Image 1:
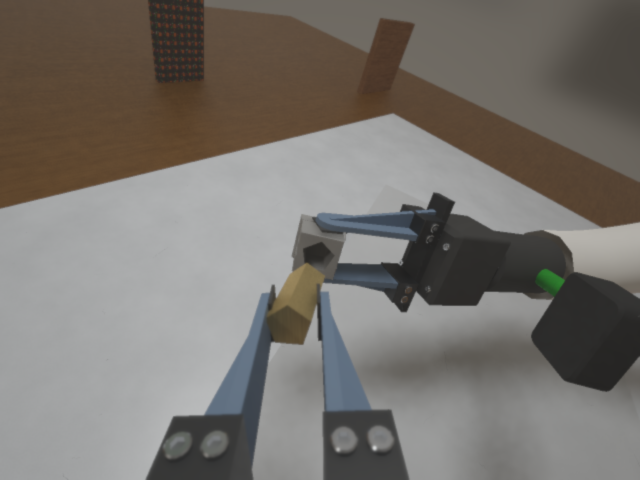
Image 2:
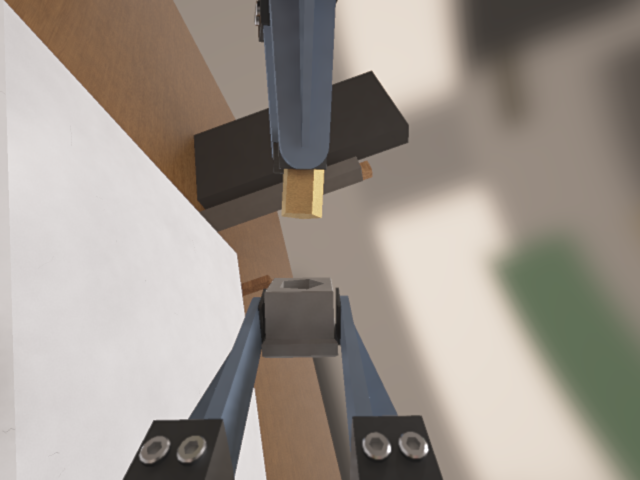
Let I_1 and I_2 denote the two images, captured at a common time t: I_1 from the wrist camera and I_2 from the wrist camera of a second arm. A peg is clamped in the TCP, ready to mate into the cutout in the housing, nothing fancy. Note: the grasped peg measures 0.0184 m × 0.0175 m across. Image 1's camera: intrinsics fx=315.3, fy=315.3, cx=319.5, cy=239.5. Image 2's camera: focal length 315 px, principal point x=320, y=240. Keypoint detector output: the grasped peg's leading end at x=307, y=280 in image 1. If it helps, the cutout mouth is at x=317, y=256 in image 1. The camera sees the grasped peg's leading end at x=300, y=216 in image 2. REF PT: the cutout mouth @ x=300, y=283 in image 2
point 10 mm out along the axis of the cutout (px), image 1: x=317, y=264
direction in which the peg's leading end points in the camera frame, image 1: [0.14, -0.31, 0.94]
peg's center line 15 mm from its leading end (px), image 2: x=302, y=183
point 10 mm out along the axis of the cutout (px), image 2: x=300, y=261
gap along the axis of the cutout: 29 mm
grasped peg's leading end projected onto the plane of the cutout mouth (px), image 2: x=302, y=281
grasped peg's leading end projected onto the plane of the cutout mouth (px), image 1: x=308, y=254

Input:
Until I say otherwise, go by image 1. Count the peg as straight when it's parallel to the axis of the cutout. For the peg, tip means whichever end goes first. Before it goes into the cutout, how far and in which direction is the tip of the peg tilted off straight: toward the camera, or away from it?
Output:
5° away from the camera

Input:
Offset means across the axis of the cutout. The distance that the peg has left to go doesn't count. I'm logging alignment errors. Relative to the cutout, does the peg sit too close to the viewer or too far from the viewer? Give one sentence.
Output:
It sits too close to the viewer.

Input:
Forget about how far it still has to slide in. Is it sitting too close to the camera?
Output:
Yes

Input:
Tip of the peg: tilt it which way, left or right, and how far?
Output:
8° to the left

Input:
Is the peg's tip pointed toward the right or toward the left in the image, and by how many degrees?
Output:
Toward the right, 8°

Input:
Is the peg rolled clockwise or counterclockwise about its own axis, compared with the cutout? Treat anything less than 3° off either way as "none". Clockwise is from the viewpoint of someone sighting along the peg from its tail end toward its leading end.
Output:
counterclockwise

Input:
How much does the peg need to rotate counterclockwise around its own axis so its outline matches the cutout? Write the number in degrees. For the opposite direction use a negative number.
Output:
-15
